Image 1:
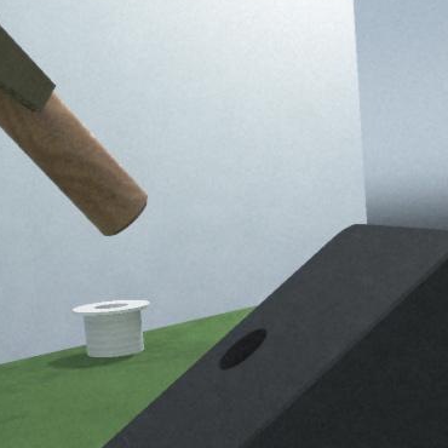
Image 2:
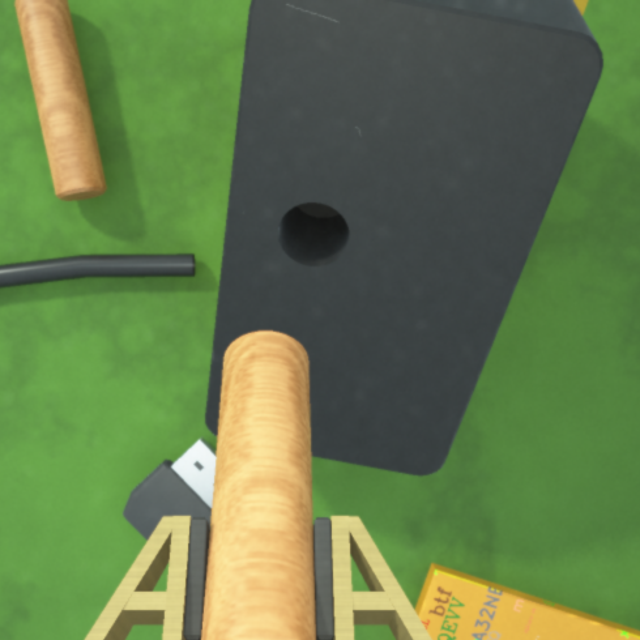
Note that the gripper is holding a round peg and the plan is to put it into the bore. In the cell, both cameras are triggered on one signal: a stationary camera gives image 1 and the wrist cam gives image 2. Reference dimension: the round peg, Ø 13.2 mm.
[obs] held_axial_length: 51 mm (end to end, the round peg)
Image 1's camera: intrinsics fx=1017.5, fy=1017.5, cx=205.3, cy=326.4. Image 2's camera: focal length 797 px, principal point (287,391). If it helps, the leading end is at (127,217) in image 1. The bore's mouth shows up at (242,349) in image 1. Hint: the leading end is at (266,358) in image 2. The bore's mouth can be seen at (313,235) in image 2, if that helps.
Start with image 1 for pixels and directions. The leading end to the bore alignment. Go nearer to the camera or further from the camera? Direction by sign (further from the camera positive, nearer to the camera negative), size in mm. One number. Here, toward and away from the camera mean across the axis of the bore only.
-3.8
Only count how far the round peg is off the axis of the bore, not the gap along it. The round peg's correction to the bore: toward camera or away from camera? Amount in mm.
Toward camera, 3.8 mm.
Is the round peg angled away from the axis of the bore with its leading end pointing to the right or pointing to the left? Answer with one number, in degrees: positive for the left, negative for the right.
-3
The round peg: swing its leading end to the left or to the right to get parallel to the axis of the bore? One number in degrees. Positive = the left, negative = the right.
3
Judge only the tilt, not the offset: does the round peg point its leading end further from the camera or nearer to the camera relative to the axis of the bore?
Further
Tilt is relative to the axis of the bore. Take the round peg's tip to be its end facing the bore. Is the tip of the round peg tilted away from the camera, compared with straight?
Yes
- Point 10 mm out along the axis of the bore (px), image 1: (215,316)
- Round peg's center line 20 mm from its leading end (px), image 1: (65,150)
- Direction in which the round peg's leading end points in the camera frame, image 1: [0.63, 0.66, 0.41]
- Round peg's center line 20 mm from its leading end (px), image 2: (263,458)
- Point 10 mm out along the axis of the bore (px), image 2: (308,262)
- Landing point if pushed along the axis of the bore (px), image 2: (293,233)
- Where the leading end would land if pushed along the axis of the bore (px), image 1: (236,347)
